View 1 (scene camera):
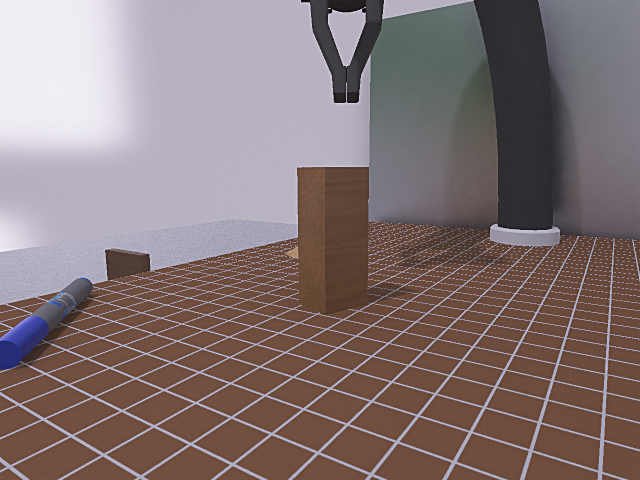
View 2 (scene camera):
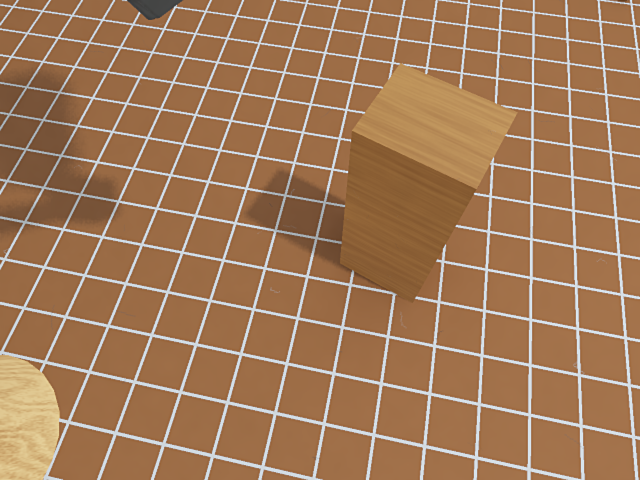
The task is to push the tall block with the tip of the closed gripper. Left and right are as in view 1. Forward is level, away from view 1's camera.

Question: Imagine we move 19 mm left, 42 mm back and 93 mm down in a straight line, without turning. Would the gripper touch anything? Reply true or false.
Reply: true
